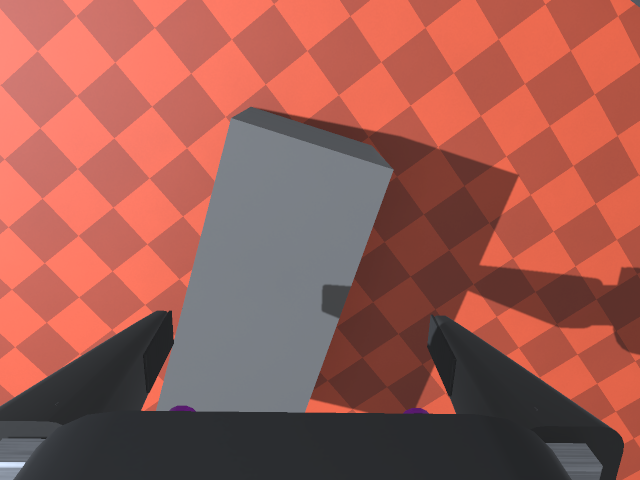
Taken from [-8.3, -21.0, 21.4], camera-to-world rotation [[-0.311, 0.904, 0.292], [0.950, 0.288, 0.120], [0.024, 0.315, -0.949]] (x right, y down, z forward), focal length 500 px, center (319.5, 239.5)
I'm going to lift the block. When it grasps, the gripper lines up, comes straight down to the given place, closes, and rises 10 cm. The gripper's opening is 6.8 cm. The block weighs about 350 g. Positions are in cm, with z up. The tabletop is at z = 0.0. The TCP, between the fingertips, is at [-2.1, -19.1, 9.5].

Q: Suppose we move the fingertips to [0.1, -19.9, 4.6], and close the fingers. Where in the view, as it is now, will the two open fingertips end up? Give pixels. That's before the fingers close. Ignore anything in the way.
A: [172, 306] and [356, 309]

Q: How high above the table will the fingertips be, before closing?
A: 4.6 cm

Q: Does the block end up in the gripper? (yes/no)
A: yes

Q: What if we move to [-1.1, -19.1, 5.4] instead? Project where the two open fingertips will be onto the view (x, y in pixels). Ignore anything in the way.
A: [198, 294] and [392, 298]
